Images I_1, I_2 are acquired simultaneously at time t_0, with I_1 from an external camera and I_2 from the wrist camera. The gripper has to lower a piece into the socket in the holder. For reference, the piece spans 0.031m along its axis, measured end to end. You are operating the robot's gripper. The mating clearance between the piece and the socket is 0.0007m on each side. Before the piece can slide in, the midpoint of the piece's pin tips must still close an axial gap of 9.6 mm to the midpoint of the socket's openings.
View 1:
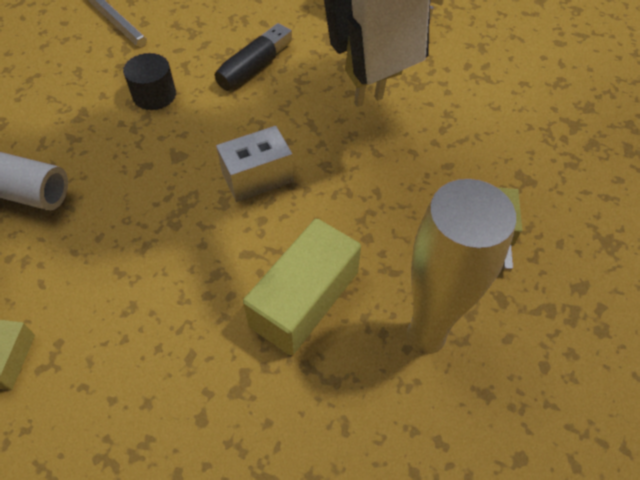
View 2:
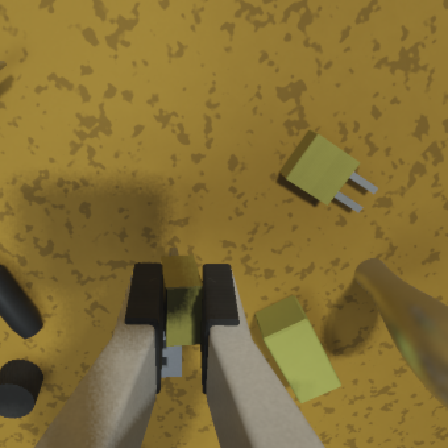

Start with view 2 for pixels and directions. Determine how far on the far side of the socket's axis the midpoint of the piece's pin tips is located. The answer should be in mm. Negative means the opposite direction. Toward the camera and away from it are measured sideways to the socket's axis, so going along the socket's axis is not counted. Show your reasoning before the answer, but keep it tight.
View 2: leading end at (173,262), socket at (161,353)
View 1: leading end at (368,100), socket at (254,149)
Let g be the gap along the axis, d the offset away from view 2's camera, and s the offset to the right in view 2
s ≈ 4.6 mm
In view 2 it looks -27.4 mm out along the axis: 0.63 g + 0.78 d - 0.02 s = -27.4
In view 1 it looks 12.4 mm out along the axis: 0.68 g - 0.21 d - 0.7 s = 12.4
Solving: g = 9.7 mm, d = -42.9 mm
So: -42.9
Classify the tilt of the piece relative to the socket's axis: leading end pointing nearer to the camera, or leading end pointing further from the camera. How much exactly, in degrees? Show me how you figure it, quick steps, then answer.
Leading end at (173,262)
30 mm back along its center line: (183,314)
If it were straight, that would be at (176,317)
The difference has a component of 2.1 px nearer to the camera
At about 3.38 px/mm, that's 2.1 / 3.38 = 0.6 mm
Its back end leans asin(0.6 / 30) = 1° that way, so its leading end points further from the camera
So: further, 1°
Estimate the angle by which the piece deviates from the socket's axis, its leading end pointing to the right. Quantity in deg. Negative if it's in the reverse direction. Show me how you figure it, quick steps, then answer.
Leading end at (173,262)
30 mm back along its center line: (183,314)
If it were straight, that would be at (176,317)
The difference has a component of 7.3 px to the right
At about 4.03 px/mm, that's 7.3 / 4.03 = 1.8 mm
Its back end leans asin(1.8 / 30) = 3° that way, so its leading end points to the left
So: -3
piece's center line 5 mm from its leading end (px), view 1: (370,90)
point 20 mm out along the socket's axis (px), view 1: (248,107)
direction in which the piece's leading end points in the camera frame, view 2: [-0.11, -0.40, 0.91]
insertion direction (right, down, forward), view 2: [-0.05, -0.42, 0.90]
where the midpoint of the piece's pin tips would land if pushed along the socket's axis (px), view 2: (172,249)
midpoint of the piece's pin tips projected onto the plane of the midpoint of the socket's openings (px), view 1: (366,120)
